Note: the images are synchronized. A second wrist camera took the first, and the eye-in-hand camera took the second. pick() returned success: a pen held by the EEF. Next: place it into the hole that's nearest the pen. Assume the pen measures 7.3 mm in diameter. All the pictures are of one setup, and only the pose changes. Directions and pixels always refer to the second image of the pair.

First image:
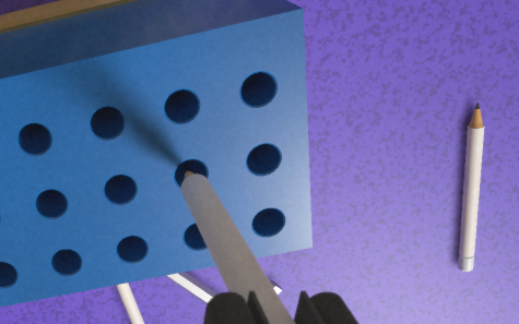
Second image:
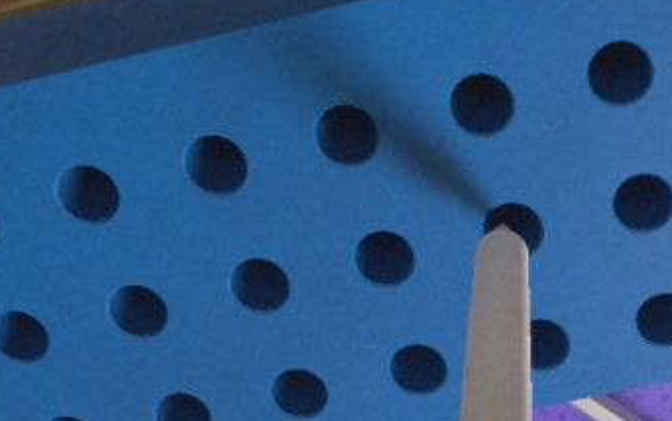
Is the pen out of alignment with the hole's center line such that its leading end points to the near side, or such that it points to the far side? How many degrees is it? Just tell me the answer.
4.1° to the far side
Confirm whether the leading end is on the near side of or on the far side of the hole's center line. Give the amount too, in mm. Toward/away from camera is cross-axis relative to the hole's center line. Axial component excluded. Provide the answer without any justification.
1.1 mm to the near side
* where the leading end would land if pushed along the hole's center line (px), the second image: (502, 224)
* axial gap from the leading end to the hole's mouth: 0.2 mm

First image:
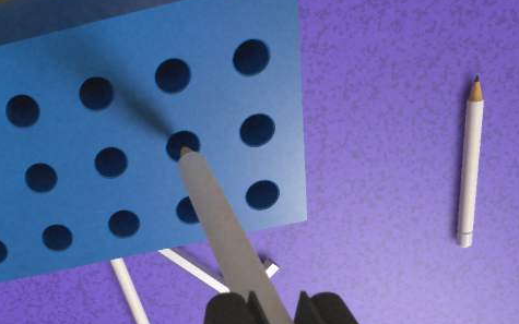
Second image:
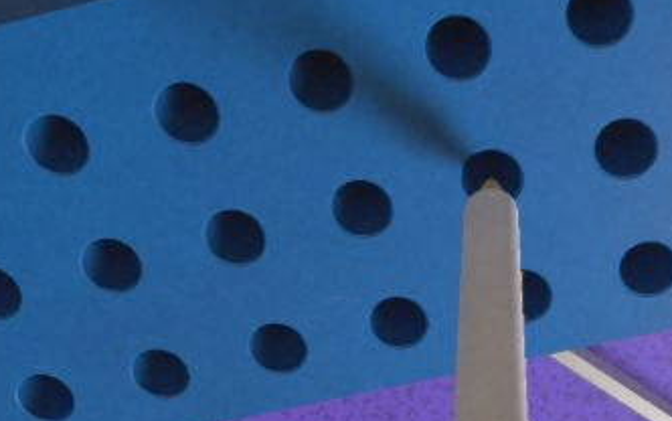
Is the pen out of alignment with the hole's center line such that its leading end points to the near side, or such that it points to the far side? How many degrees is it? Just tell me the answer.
0.3° to the far side
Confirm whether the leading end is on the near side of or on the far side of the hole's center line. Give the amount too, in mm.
0.2 mm to the near side
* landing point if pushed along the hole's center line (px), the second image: (491, 177)
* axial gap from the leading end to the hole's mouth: 0.2 mm

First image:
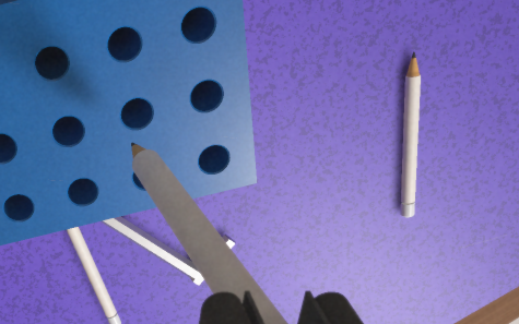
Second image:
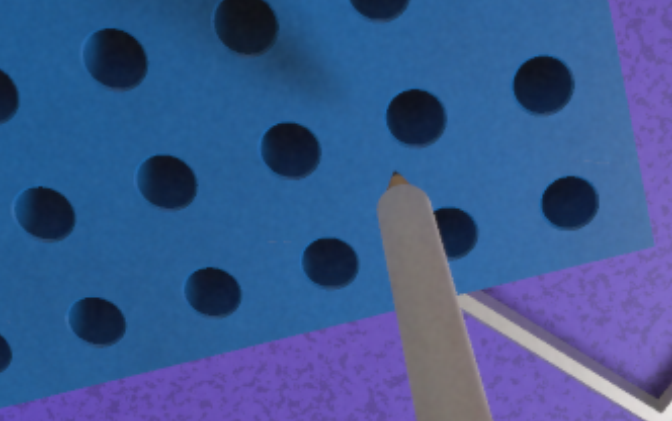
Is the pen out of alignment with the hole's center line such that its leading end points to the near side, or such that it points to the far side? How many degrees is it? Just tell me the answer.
0.2° to the near side
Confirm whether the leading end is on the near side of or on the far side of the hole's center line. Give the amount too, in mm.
4.1 mm to the far side
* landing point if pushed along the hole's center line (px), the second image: (395, 144)
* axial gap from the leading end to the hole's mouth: 11.8 mm
